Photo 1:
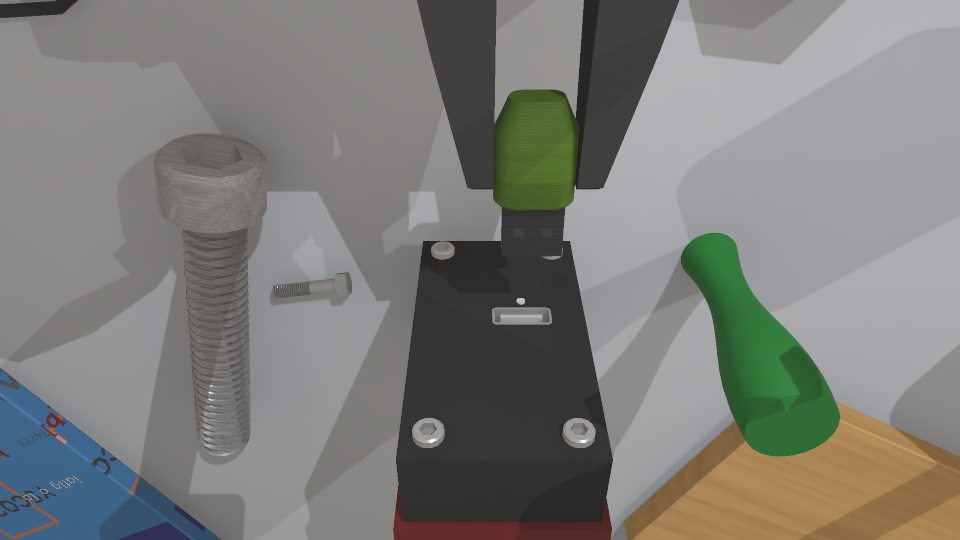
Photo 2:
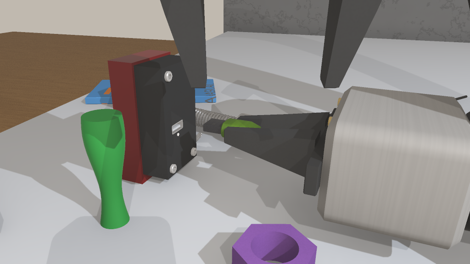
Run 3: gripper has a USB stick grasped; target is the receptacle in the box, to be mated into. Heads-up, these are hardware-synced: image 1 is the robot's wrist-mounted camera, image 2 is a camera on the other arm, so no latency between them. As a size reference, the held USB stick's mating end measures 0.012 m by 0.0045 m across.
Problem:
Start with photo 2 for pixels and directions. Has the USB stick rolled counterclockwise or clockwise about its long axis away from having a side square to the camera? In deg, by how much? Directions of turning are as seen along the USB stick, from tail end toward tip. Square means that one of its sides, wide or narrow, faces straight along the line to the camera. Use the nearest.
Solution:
counterclockwise, 23°
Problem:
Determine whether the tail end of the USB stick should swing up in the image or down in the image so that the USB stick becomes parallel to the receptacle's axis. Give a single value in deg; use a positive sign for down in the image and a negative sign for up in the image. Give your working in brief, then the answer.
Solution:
Tip at [207, 124]
10 mm back along its center line: [222, 127]
If it were straight, that would be at [222, 127]
The difference has a component of 0.1 px up in the image
At about 1.67 px/mm, that's 0.1 / 1.67 = 0.1 mm
Its tail end leans asin(0.1 / 10) = 1° that way, so its tip points down in the image
So: +1
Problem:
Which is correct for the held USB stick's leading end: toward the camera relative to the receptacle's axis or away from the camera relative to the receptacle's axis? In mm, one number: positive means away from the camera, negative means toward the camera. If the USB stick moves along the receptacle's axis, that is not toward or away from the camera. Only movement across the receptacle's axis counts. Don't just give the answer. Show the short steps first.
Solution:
Photo 2: tip at [207, 124], receptacle at [177, 126]
Photo 1: tip at [531, 250], receptacle at [521, 316]
Let g be the gap along the axis, d the offset away from photo 2's camera, and s the offset downward in photo 2
s ≈ -4.5 mm
In photo 2 it looks 17.4 mm out along the axis: 0.88 g + 0.48 d + 0.01 s = 17.4
In photo 1 it looks 1.2 mm across the axis (right is positive): -0.94 d + 0.33 s = 1.2
Solving: g = 21.4 mm, d = -2.9 mm
So: -2.9
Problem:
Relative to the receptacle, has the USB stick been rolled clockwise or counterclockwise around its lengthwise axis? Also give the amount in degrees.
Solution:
0°
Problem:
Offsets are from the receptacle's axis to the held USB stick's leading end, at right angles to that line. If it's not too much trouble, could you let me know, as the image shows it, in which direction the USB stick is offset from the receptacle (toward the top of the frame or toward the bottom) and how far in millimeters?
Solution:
Toward the top of the frame, 4.5 mm
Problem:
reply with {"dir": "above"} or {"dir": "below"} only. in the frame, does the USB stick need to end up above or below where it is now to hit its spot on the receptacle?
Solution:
{"dir": "below"}
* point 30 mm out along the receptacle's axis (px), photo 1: [527, 200]
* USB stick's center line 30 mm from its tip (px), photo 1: [537, 109]
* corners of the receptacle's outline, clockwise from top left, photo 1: [494, 309], [548, 309], [549, 322], [494, 322]
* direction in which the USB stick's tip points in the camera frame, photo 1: [0.01, 0.81, 0.58]
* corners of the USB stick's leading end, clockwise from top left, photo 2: [202, 124], [211, 117], [211, 124], [203, 131]
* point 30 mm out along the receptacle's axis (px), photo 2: [220, 134]
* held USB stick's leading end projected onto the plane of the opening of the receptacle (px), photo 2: [176, 119]
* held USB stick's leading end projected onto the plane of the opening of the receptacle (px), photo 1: [526, 331]
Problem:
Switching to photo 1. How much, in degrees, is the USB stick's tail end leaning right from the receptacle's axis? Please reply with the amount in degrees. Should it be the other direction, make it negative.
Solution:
-1
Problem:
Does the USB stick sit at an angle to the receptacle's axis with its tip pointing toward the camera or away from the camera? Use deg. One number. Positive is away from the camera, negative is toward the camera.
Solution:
0
